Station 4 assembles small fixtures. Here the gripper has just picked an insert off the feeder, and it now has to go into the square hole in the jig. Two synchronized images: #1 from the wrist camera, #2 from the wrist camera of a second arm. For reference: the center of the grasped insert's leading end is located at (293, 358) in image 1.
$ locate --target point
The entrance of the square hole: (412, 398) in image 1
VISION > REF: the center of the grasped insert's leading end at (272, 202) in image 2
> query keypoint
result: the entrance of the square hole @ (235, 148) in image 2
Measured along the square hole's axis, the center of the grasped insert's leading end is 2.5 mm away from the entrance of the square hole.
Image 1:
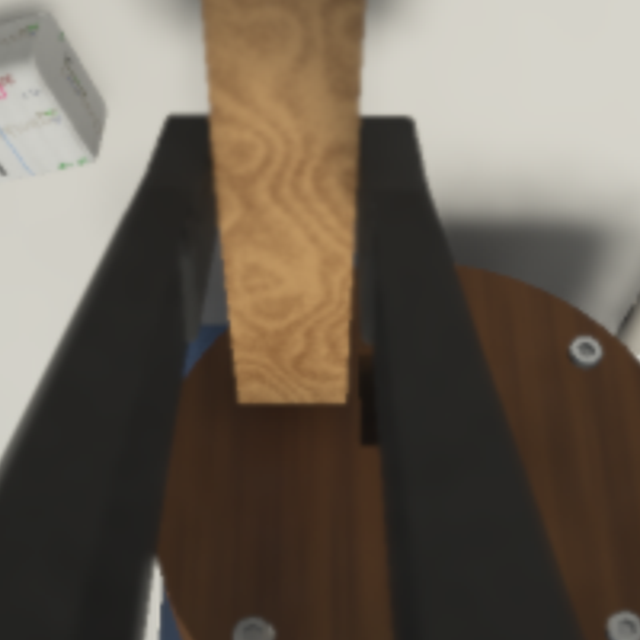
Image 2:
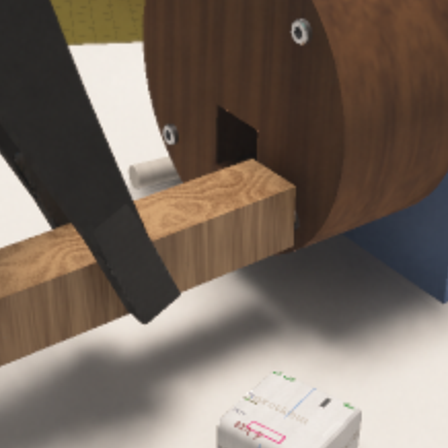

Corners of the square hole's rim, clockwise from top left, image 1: (358, 352), (461, 354), (469, 445), (360, 444)
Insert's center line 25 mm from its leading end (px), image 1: (290, 271)
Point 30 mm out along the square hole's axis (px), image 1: (432, 300)
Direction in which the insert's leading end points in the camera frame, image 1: [-0.08, 0.67, 0.74]
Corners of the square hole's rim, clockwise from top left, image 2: (217, 105), (256, 131), (254, 191), (215, 164)
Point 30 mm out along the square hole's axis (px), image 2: (142, 176)
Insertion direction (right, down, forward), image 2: [0.78, -0.24, 0.58]
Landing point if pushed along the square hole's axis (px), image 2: (280, 199)
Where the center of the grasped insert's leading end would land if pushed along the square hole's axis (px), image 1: (293, 365)

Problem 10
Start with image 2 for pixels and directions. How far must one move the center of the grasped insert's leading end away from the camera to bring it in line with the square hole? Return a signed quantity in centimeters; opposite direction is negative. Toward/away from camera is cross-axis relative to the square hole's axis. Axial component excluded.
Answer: +1.4

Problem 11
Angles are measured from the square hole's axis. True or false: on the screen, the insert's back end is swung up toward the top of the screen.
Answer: False

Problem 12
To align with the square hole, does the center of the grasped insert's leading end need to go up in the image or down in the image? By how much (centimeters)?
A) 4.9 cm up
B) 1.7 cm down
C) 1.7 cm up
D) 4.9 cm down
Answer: C
